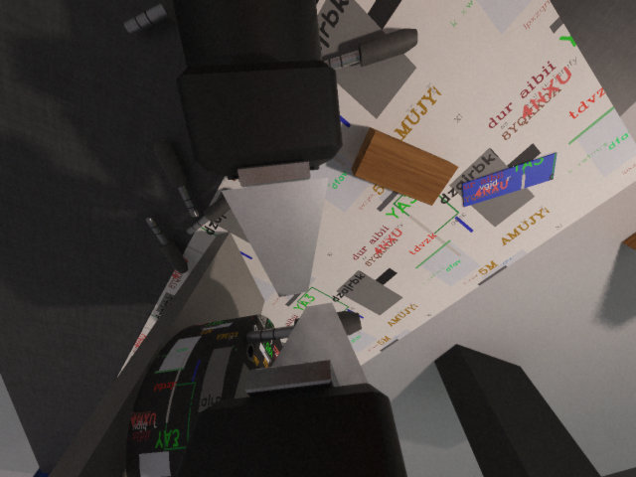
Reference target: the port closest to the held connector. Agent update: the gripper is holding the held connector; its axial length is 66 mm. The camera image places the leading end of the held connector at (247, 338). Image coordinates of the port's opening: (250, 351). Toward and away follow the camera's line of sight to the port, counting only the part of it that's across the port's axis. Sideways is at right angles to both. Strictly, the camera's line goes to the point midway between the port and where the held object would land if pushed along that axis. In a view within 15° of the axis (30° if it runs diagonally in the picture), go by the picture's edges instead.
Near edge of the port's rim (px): (248, 351)
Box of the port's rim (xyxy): [248, 345, 253, 357]
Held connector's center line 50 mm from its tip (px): (332, 325)
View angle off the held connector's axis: 64°
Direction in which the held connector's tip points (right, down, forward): [-0.97, 0.19, 0.12]
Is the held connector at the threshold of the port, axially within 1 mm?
Yes
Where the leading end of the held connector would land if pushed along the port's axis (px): (247, 338)
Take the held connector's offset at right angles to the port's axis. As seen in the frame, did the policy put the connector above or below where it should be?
Above
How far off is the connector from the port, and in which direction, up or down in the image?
7 mm up
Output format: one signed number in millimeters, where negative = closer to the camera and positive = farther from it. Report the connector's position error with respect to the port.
-4
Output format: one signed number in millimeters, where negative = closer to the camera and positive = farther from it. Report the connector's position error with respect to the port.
-4
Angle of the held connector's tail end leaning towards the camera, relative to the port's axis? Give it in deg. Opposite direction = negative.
0
